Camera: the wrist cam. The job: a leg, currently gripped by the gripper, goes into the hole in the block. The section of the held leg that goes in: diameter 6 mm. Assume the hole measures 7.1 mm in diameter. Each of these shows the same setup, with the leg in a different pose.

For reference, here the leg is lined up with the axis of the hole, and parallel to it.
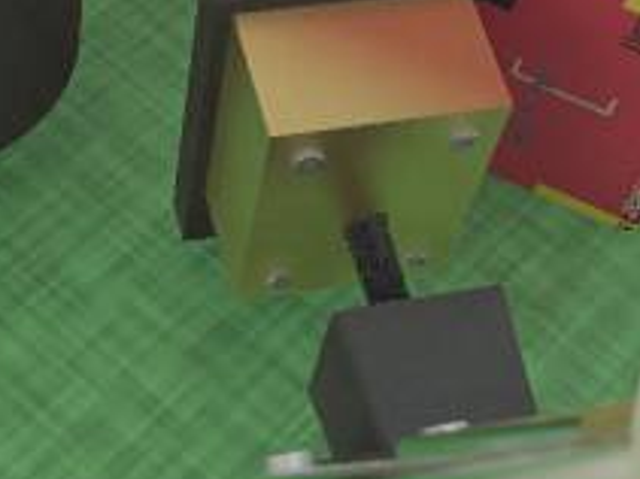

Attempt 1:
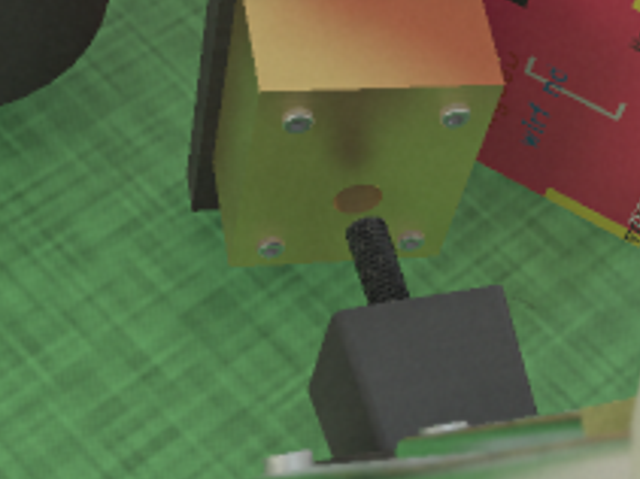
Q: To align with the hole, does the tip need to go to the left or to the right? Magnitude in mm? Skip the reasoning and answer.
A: 0 mm

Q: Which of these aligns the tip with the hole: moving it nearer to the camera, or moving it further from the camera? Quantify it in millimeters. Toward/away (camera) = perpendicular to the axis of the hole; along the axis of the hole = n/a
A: further, 2 mm

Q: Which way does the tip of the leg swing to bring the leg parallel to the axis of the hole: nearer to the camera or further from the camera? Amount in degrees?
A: further, 3°
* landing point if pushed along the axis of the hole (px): (358, 192)
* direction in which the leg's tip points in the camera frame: [-0.26, -0.87, 0.41]

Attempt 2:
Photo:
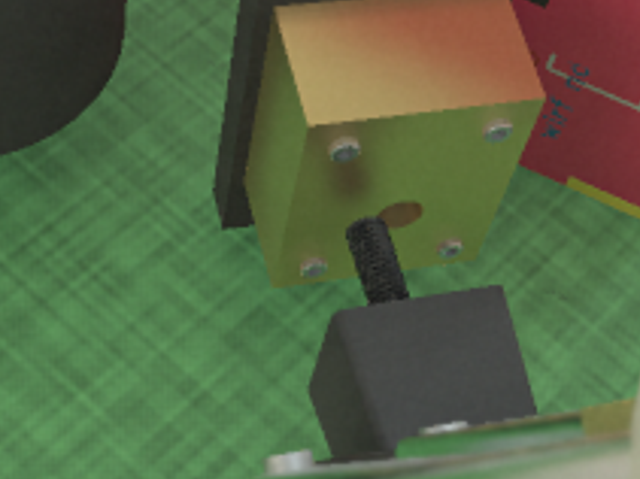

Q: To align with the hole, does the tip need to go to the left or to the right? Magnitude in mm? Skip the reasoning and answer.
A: right, 5 mm

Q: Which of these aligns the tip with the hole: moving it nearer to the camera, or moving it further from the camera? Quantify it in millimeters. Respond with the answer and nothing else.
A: further, 5 mm

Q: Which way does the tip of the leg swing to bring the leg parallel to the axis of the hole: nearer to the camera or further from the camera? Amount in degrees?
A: 0°
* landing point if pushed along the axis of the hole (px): (359, 208)
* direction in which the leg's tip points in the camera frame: [-0.26, -0.87, 0.41]

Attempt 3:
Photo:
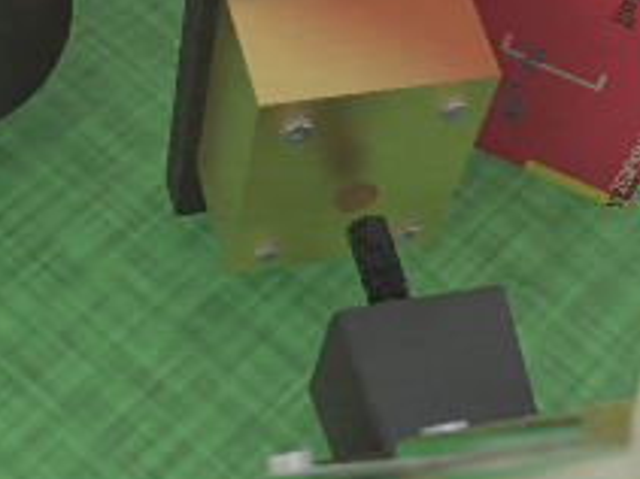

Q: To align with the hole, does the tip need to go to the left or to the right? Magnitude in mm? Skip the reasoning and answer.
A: 0 mm

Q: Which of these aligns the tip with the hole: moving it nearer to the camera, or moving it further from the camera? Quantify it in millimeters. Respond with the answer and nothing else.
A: 0 mm

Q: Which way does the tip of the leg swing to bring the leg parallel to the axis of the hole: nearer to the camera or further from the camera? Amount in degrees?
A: further, 1°
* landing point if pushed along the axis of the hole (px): (357, 198)
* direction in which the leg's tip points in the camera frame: [-0.25, -0.88, 0.40]

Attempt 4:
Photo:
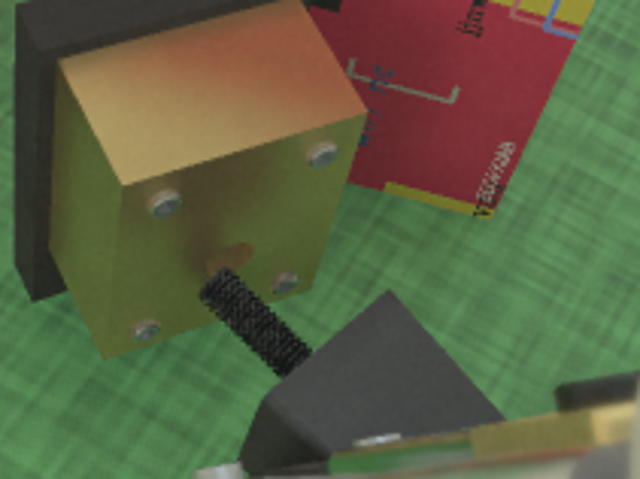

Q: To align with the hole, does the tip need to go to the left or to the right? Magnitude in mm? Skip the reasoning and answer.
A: right, 3 mm

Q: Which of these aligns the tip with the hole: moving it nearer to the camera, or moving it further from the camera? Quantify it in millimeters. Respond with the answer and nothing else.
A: nearer, 1 mm

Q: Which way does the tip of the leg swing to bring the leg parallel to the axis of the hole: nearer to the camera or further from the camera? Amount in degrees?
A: further, 11°
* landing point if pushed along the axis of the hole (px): (209, 275)
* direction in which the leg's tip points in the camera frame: [-0.70, -0.69, 0.17]
